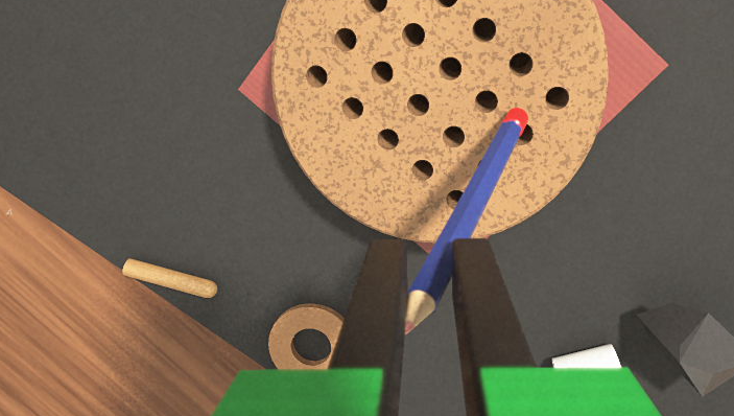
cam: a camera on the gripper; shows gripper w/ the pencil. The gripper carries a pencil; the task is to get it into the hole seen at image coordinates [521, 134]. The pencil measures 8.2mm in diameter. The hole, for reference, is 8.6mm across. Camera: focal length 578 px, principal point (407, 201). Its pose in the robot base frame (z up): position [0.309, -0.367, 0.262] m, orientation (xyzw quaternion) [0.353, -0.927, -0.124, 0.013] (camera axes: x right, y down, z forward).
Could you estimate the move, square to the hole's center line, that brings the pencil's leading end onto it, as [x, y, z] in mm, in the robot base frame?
[-6.1, 4.1, -0.5]

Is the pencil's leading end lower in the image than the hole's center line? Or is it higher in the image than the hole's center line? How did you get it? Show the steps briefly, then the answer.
Leading end at (517, 116), hole at (521, 134)
Gap along the axis ≈ 2.5 mm
Pushed straight in, it lands at (517, 115)
Its miss has a component of 18.6 px up in the image
Scale that way ≈ 2.62 px/mm
Offset = 18.6 / 2.62 = 7.1 mm
Answer: higher

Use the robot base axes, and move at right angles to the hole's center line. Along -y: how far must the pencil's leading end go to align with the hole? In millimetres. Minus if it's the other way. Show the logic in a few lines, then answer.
Move right ≈ 2.0 mm, along [-0.76, -0.65, 0.08]
Move down in the image ≈ 7.1 mm, along [-0.65, 0.75, -0.10]
y: 2.0 × -0.65 + 7.1 × 0.75 = 4.0 mm
Answer: -4.0

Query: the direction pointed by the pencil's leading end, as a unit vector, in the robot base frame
[-0.01, -0.46, -0.89]

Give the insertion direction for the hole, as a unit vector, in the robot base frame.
[0.00, -0.13, -0.99]

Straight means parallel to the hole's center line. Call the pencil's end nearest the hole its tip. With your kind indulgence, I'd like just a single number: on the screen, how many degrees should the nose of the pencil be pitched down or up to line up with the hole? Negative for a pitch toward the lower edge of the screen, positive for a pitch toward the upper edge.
-14°
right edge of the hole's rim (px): (533, 134)
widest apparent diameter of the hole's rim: 23 px
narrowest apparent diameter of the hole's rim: 22 px
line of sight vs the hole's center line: 13 degrees
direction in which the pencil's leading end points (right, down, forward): [0.37, -0.53, 0.76]
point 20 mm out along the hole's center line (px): (523, 146)
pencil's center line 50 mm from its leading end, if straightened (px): (522, 149)
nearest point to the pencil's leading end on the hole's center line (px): (522, 135)
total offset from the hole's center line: 7.4 mm
